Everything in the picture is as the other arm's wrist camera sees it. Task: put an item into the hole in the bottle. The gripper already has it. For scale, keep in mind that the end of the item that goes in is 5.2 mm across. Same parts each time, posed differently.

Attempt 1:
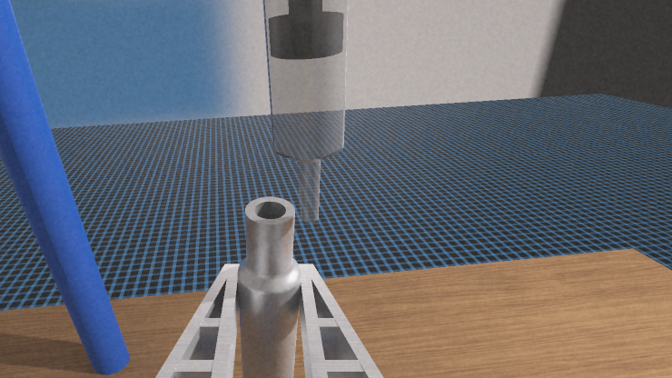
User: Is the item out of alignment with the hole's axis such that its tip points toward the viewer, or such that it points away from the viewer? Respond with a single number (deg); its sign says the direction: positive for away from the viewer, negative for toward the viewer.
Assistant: -3
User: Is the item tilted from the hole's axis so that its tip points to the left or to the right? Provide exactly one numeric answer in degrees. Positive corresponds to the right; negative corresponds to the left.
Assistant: 5
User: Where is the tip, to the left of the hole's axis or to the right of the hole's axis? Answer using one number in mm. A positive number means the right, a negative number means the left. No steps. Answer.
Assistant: 9.7
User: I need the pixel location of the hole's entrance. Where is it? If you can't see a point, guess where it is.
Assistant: (270, 210)
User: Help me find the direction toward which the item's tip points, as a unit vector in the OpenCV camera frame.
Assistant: [0.07, 0.83, 0.55]

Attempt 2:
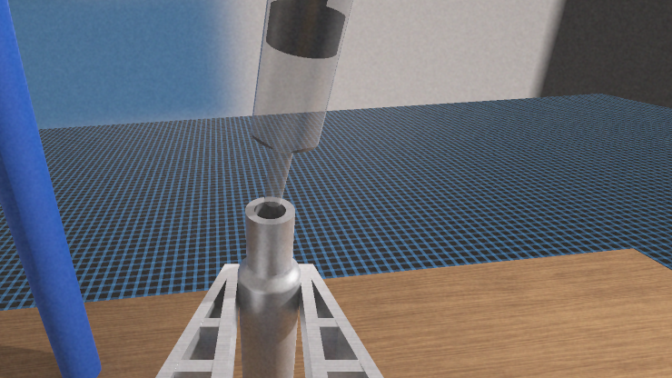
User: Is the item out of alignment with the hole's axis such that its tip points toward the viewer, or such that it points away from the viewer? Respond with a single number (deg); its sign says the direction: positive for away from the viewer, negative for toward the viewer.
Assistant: 4
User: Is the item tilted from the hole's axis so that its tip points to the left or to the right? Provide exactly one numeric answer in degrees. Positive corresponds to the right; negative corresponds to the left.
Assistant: -8
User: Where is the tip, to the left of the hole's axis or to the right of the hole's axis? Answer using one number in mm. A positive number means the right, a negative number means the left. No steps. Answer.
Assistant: 0.5
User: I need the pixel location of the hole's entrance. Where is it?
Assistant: (270, 210)
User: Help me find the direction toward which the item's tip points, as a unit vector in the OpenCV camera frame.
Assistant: [-0.14, 0.75, 0.65]

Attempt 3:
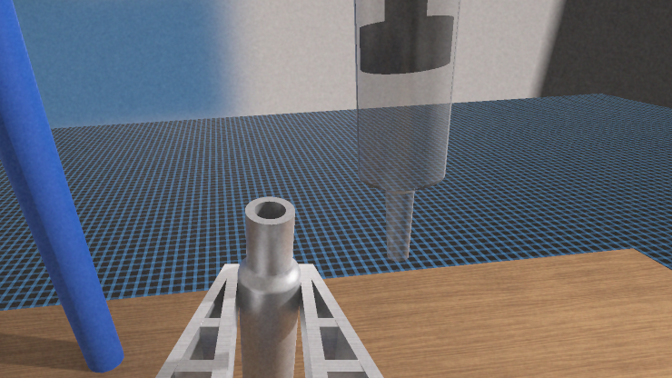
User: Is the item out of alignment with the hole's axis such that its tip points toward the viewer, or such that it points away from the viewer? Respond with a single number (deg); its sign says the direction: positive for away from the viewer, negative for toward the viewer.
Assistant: -4
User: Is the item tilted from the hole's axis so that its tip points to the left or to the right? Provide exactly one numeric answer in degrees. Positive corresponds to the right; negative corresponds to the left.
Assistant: 9
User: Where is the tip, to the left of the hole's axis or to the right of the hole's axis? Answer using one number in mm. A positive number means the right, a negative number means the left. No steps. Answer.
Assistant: 29.1
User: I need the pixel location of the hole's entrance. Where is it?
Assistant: (270, 210)
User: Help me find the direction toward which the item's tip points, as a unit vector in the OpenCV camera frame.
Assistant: [0.13, 0.85, 0.50]

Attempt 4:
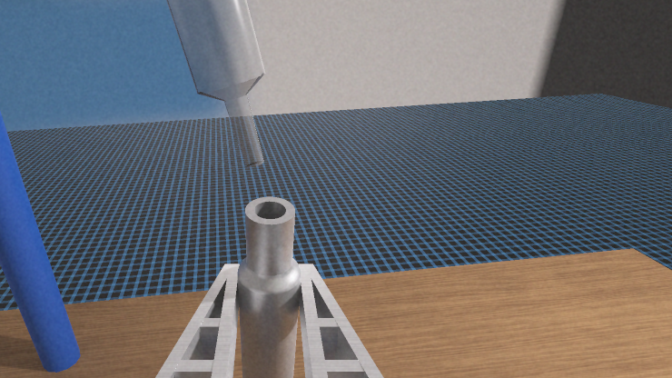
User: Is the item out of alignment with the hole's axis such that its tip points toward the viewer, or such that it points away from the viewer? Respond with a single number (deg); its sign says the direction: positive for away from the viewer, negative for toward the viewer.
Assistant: -12
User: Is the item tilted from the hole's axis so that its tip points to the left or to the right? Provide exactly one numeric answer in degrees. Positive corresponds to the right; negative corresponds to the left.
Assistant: 16
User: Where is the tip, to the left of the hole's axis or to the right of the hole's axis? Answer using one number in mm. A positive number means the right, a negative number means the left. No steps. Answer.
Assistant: -3.5
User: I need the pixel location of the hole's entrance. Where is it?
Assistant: (270, 210)
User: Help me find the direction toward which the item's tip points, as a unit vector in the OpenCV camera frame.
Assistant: [0.27, 0.87, 0.40]

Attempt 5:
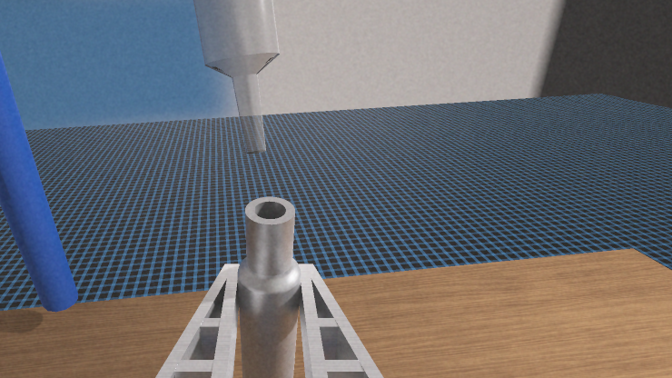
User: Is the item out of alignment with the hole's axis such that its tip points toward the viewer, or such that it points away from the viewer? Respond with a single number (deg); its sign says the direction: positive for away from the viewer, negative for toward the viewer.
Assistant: -19
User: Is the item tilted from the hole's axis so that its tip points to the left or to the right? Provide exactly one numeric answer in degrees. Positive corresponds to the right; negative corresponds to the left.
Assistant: 9
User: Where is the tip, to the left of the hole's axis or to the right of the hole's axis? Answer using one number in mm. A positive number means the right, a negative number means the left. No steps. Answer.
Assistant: -3.2
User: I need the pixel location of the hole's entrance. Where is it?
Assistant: (270, 210)
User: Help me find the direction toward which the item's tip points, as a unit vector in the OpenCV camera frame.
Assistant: [0.14, 0.94, 0.30]

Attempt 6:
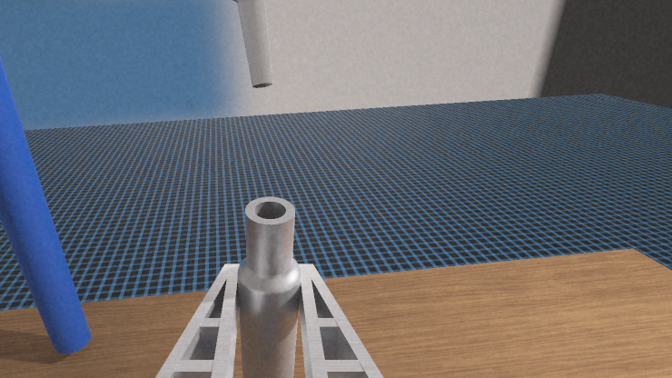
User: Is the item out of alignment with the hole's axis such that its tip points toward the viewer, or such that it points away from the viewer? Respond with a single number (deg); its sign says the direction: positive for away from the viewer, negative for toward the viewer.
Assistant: -6
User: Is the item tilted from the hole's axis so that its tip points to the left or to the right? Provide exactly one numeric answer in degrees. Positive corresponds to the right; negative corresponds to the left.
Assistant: 8
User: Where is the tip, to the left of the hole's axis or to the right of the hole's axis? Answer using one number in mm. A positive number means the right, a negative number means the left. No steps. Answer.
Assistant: -1.8
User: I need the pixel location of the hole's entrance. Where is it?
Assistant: (270, 210)
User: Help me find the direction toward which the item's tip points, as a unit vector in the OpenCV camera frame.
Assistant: [0.14, 0.86, 0.50]

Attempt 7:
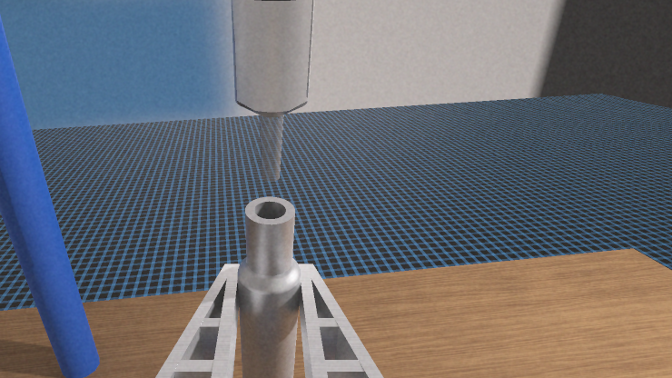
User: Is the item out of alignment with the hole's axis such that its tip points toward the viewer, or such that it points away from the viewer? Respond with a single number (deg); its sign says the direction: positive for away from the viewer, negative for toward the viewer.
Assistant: 0
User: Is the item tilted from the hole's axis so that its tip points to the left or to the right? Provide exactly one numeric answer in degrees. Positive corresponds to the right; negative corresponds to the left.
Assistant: 0
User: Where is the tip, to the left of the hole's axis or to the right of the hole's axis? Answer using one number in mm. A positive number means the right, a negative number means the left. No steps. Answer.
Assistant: 0.0
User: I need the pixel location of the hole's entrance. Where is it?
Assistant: (270, 210)
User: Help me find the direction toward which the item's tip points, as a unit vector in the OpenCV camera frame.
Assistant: [-0.01, 0.80, 0.60]
